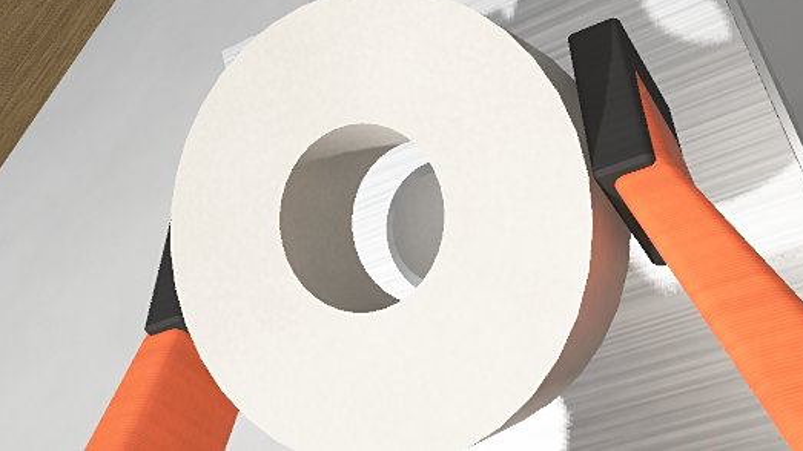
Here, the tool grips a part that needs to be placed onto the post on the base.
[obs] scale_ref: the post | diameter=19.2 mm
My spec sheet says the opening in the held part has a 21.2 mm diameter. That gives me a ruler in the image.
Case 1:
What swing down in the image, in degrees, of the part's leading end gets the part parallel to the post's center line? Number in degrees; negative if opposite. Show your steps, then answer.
Leading end at (423, 220)
10 mm back along its center line: (390, 218)
If it were straight, that would be at (389, 217)
The difference has a component of 0.3 px down in the image
At about 8.43 px/mm, that's 0.3 / 8.43 = 0.0 mm
Its tail end leans asin(0.0 / 10) = 0° that way
Answer: 0
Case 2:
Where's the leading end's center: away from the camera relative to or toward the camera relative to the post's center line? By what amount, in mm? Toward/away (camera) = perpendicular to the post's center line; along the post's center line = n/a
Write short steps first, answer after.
Leading end at (423, 220), post at (442, 227)
Gap along the axis ≈ 7.3 mm
Pushed straight on, it lands at (445, 222)
Its miss has a component of 3.1 px toward the camera
Scale that way ≈ 6.76 px/mm
Offset = 3.1 / 6.76 = 0.5 mm
Answer: toward, 0.5 mm
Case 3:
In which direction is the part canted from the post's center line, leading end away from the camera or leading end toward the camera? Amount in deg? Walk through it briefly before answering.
Leading end at (423, 220)
10 mm back along its center line: (390, 218)
If it were straight, that would be at (389, 217)
The difference has a component of 0.1 px toward the camera
At about 7.43 px/mm, that's 0.1 / 7.43 = 0.0 mm
Its tail end leans asin(0.0 / 10) = 0° that way
Answer: 0 degrees
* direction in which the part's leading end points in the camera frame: [0.45, 0.20, 0.87]
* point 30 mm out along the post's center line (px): (334, 219)
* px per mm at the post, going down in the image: 7.5
